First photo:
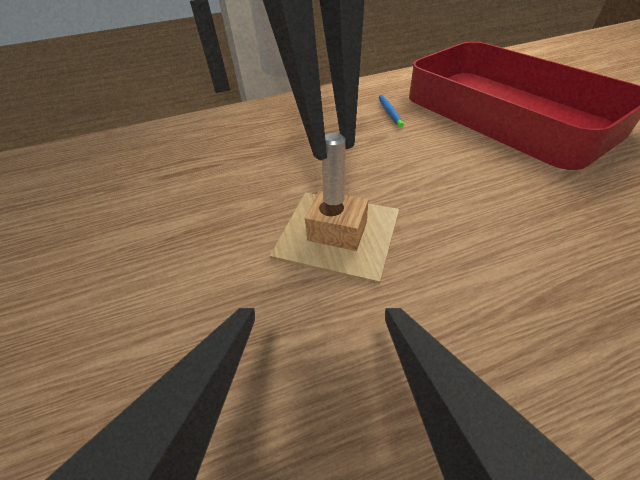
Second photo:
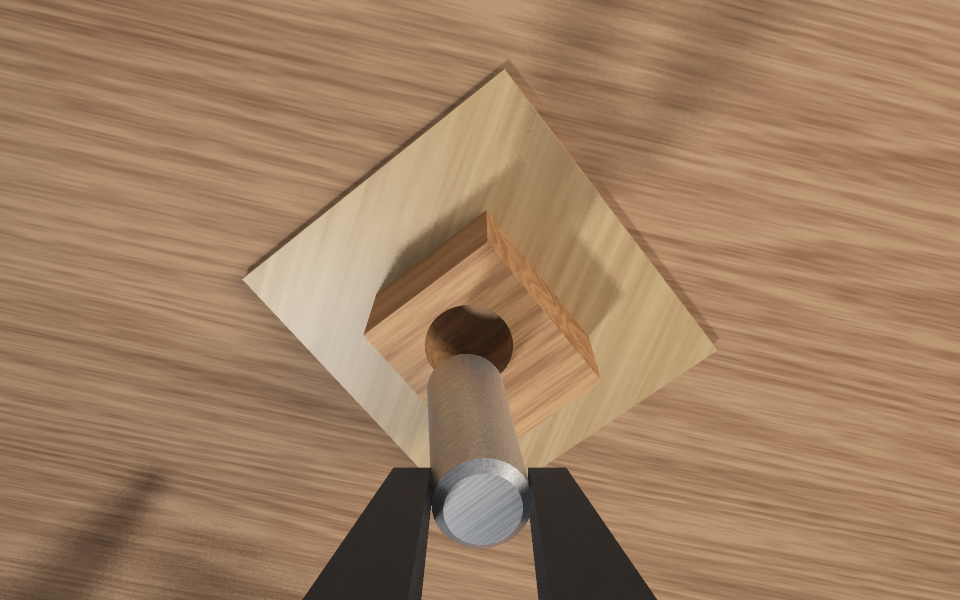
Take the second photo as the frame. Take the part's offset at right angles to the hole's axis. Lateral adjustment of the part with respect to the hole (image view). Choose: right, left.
Right
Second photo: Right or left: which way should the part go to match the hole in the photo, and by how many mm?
Right, 0.6 mm
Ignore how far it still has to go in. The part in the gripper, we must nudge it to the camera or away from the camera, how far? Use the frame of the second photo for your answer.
To the camera, 4.9 mm.
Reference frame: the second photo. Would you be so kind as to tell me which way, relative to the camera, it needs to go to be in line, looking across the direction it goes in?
Toward the camera
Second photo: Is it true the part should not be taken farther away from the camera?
Yes
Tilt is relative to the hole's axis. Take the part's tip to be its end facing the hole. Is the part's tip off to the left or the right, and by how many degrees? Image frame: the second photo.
The left, 4°
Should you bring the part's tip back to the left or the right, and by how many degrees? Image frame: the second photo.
The right, 4°
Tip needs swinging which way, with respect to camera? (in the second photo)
Toward the camera.
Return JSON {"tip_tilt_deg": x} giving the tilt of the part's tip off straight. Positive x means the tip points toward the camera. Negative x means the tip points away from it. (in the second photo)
{"tip_tilt_deg": -4}
